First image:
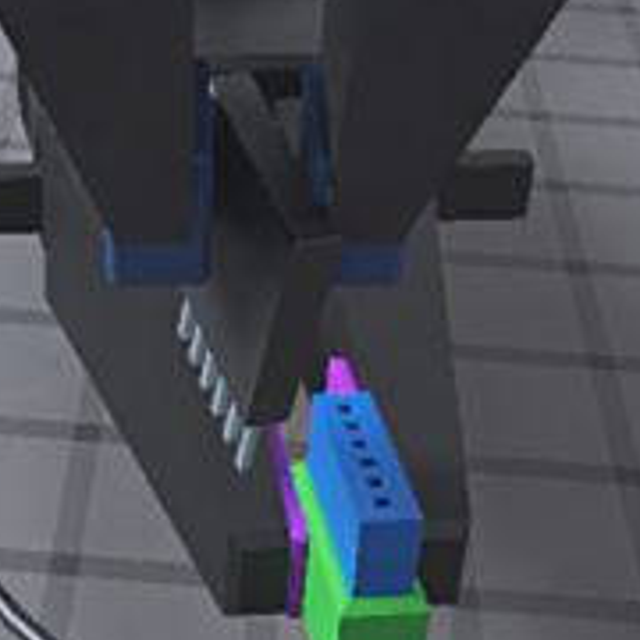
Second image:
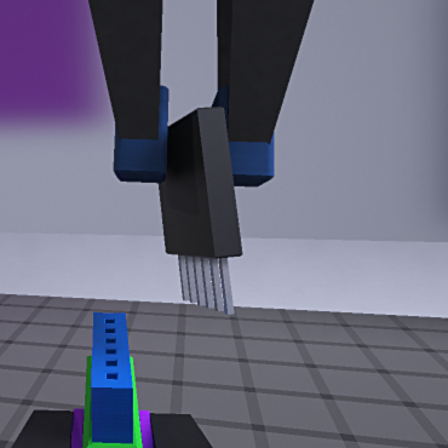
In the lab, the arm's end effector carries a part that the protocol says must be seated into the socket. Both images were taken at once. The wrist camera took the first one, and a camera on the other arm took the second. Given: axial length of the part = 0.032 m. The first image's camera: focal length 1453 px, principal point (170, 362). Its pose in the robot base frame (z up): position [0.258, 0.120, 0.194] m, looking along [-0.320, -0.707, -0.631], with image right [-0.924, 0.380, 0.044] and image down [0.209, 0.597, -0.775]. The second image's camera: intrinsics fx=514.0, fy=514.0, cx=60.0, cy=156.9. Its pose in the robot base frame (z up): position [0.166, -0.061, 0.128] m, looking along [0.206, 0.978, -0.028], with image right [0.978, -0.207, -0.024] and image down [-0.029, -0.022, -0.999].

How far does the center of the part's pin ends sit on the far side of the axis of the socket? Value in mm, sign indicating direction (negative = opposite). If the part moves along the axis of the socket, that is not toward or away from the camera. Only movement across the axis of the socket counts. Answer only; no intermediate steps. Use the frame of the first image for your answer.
-3.6
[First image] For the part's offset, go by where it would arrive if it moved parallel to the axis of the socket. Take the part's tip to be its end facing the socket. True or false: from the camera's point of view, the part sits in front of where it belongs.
True
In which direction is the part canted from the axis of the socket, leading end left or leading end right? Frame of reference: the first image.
left
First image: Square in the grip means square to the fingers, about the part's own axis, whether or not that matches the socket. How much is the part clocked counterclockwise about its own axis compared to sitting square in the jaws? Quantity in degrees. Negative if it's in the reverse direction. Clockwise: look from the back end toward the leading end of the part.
19
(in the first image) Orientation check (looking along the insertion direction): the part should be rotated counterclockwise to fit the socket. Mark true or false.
False
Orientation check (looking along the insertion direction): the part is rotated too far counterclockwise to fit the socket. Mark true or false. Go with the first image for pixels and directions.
True
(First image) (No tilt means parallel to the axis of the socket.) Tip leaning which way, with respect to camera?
Away from the camera.
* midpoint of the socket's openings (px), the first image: (364, 452)
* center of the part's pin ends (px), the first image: (212, 398)
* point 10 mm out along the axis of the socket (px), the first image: (372, 370)
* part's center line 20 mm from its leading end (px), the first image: (245, 256)
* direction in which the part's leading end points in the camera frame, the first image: [-0.13, 0.66, 0.74]
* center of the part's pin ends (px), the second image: (205, 306)
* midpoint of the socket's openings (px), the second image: (110, 345)
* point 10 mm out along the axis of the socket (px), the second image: (110, 292)
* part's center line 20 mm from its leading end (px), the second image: (192, 189)
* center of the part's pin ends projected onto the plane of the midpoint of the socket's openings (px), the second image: (204, 346)
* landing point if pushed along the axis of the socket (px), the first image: (210, 460)
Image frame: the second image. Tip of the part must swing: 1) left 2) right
1
